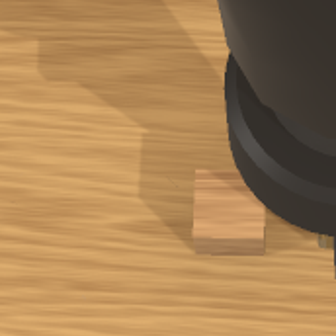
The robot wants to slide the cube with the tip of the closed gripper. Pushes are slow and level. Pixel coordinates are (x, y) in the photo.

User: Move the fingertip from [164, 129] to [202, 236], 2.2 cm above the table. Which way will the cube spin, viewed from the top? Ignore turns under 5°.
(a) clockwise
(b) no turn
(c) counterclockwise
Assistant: c
